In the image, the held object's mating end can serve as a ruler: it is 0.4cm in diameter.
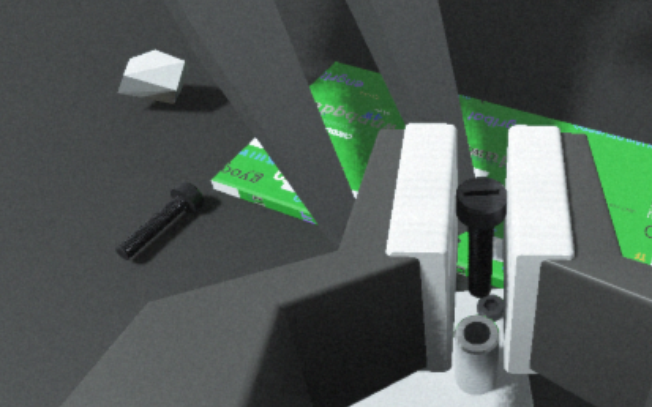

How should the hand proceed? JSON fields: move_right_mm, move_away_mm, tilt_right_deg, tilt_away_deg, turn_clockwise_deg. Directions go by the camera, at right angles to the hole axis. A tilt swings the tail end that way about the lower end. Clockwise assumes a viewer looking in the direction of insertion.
{"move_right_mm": -0.3, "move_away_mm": -0.1, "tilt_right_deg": 0, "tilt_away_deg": 0, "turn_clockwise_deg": 0}
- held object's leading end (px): (479, 288)
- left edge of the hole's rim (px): (463, 332)
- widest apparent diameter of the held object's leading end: 24 px
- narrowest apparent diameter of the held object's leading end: 20 px
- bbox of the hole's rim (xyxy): [463, 321, 490, 345]
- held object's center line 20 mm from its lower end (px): (481, 203)
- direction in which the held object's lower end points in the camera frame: [-0.01, 0.76, 0.65]
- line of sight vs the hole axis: 34°
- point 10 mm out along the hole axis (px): (477, 298)
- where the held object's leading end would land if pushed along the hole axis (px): (478, 332)
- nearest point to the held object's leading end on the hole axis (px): (477, 289)
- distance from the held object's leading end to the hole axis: 0.3 mm
